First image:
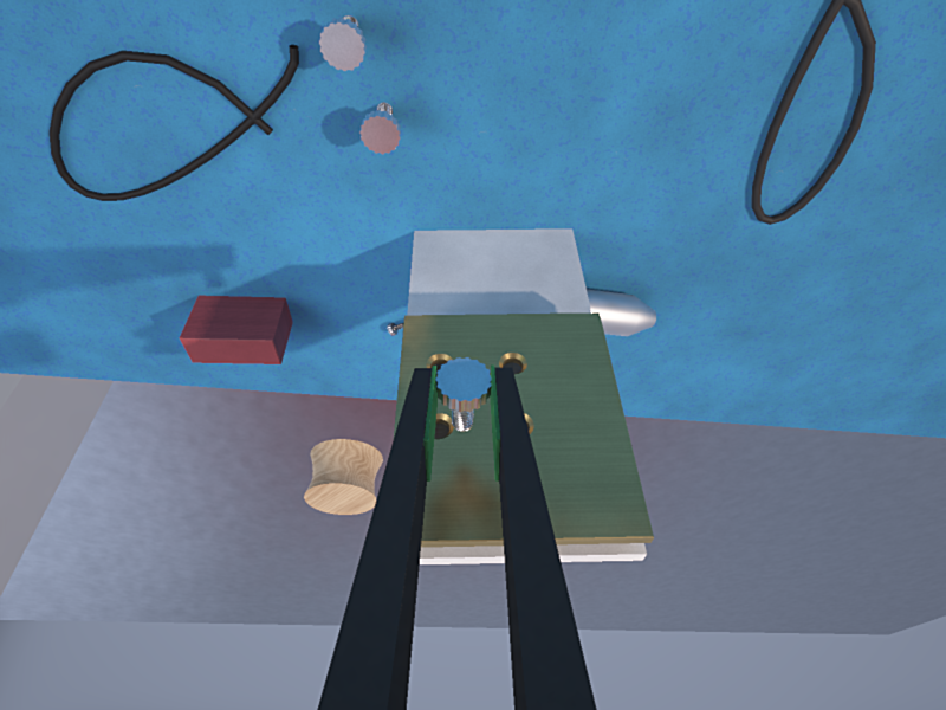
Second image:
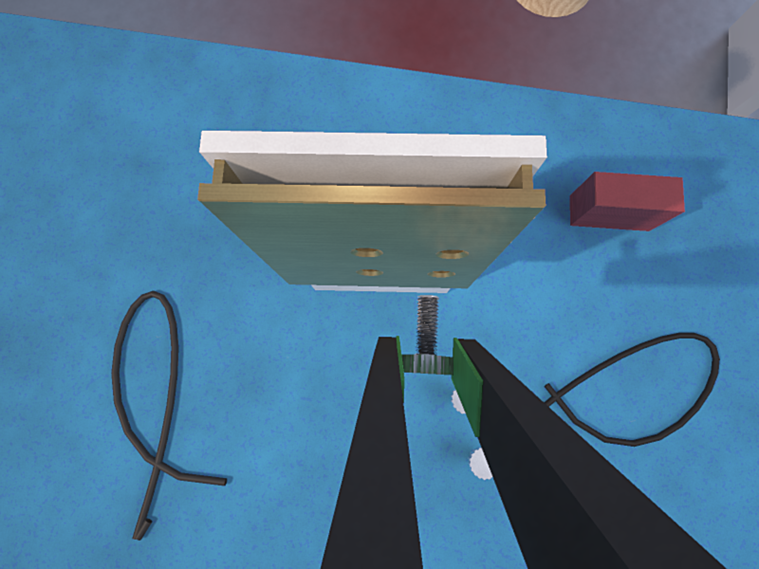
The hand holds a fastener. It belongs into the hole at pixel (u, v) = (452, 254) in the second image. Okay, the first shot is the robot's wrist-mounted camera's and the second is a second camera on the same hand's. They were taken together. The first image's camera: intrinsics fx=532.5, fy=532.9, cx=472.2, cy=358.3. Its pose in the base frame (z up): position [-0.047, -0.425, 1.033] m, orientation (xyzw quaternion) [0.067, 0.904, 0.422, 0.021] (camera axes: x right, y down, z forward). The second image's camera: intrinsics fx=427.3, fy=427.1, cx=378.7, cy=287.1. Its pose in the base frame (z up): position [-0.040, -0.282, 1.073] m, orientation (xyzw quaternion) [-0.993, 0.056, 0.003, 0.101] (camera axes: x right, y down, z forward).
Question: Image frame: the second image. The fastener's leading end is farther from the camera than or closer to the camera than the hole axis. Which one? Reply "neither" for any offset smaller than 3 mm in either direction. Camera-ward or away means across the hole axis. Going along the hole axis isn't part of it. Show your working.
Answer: The second image: tip at (428, 297), hole at (452, 254)
The first image: tip at (462, 422), hole at (438, 426)
Let g be the gap along the axis, d the offset away from the second image's camera, and s the offset to the right in the second image
s ≈ -8.8 mm
In the second image it looks 15.0 mm out along the axis: 0.96 g + 0.28 d + 0.01 s = 15.0
In the first image it looks 0.3 mm out along the axis: 0.55 g + 0.84 d - 0.02 s = 0.3
Solving: g = 19.4 mm, d = -12.5 mm
So: Closer
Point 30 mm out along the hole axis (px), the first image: (434, 382)
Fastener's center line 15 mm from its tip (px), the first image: (463, 399)
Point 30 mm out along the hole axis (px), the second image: (452, 331)
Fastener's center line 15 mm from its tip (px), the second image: (426, 339)
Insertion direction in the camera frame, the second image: [0.03, -0.98, 0.20]
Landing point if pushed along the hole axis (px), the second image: (428, 245)
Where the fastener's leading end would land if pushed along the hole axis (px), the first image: (463, 449)
